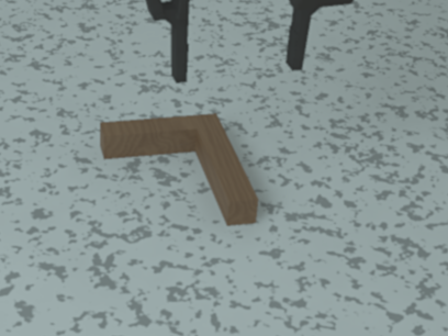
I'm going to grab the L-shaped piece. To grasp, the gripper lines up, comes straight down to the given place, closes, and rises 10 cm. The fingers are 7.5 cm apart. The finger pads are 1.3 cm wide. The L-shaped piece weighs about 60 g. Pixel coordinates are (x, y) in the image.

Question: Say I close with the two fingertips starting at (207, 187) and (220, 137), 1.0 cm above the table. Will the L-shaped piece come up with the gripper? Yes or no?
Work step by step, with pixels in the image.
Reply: Way in: a finger hits the L-shaped piece at (222, 125).
Answer: No
